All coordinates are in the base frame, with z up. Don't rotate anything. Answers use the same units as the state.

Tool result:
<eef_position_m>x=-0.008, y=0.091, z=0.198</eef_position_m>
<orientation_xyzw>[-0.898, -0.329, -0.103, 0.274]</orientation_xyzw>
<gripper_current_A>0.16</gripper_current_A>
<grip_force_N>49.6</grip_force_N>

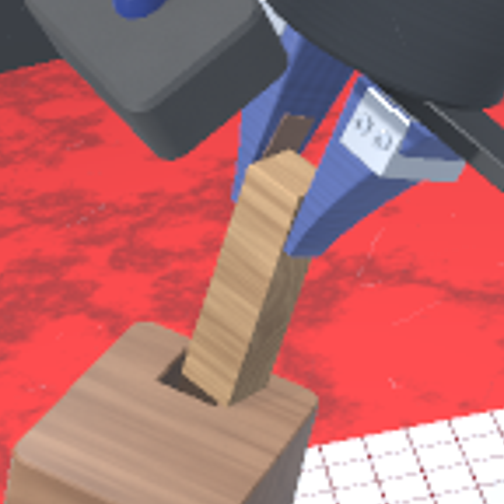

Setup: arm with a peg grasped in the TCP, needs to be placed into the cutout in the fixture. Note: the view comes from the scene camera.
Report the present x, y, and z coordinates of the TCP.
x=-0.008, y=0.091, z=0.198
